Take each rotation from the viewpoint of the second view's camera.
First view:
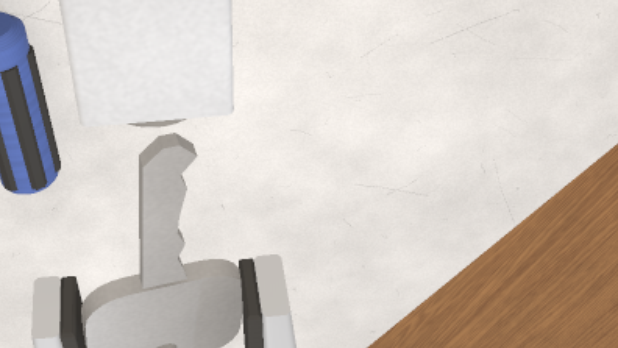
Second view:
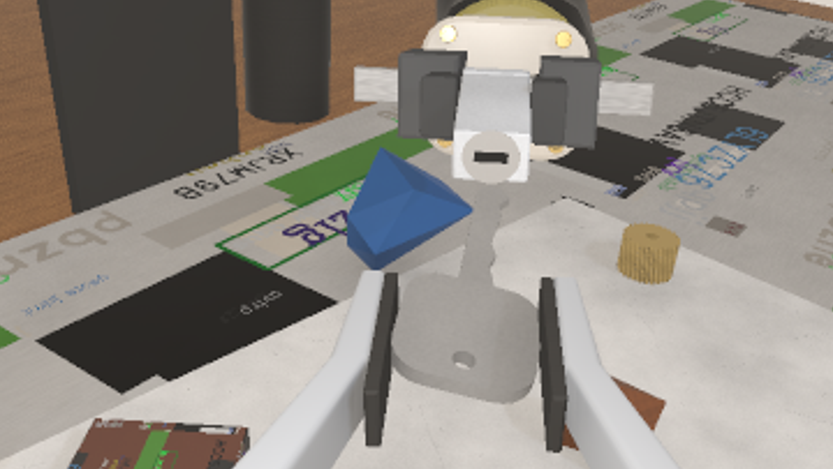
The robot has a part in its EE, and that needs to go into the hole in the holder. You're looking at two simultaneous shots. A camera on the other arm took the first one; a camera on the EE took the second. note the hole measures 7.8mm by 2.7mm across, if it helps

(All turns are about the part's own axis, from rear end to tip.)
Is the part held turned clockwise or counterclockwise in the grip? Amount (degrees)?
11.2° clockwise
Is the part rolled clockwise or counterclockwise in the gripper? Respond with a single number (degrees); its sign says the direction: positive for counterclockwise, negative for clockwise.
-11.2
